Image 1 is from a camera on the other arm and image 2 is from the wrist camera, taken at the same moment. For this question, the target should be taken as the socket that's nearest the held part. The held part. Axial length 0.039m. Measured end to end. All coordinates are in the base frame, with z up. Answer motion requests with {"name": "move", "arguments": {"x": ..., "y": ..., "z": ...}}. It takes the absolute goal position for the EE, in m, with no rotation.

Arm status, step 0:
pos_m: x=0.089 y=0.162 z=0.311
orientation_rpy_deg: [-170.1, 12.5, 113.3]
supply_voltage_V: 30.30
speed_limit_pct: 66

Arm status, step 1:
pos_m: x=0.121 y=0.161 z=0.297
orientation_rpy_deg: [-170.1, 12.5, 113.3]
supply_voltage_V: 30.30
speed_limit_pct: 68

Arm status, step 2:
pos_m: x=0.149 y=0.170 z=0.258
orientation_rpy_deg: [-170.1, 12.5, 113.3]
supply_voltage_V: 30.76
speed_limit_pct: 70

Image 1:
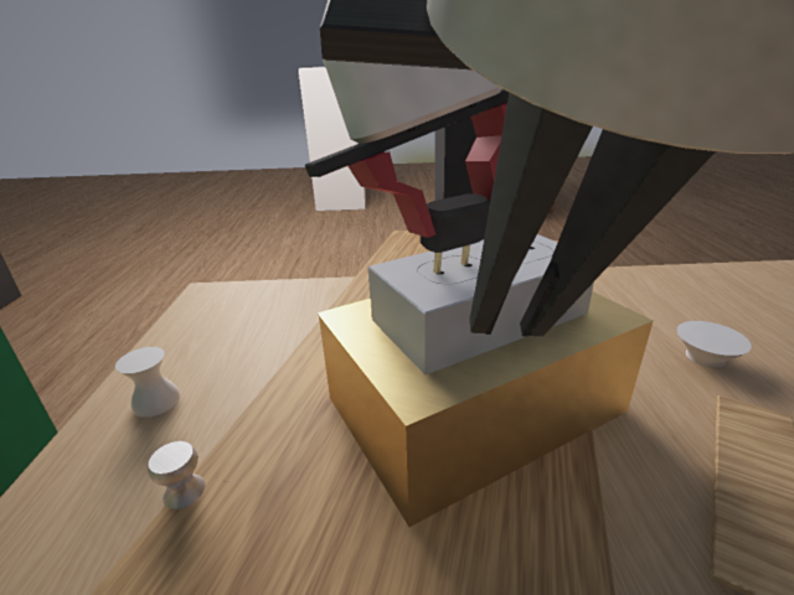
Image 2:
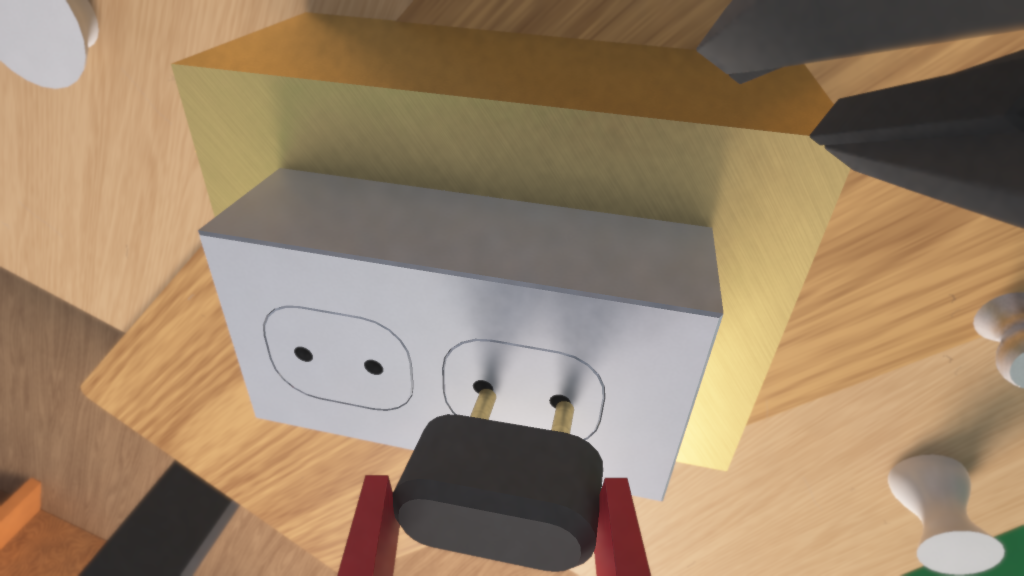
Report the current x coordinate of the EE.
0.149 m
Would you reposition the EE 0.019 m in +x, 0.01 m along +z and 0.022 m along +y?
{"name": "move", "arguments": {"x": 0.168, "y": 0.192, "z": 0.268}}
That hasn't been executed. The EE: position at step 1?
x=0.121 y=0.161 z=0.297
